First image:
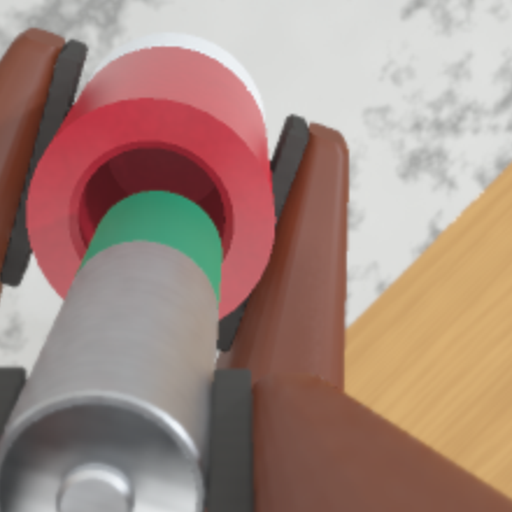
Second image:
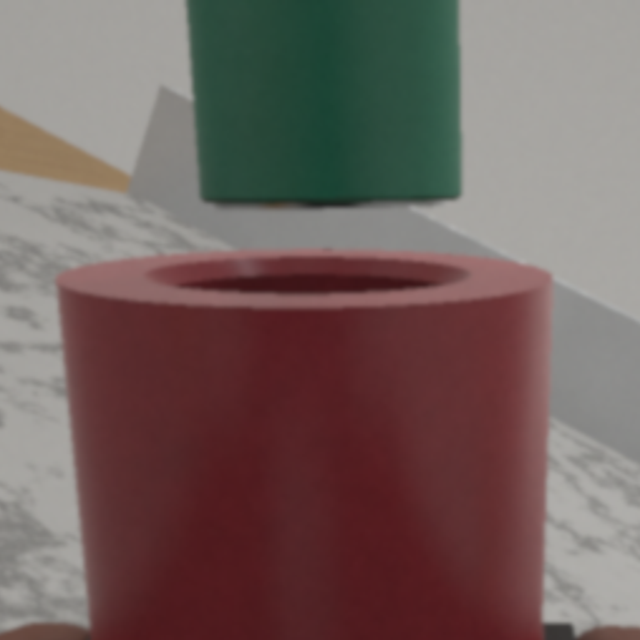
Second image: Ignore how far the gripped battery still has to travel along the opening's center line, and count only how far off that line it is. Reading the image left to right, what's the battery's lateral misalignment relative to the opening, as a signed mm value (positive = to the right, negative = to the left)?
+1.0 mm
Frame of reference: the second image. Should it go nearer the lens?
No
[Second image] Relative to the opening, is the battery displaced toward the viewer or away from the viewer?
Toward the viewer
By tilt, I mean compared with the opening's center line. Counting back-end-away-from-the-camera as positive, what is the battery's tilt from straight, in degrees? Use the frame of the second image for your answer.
2.9 degrees
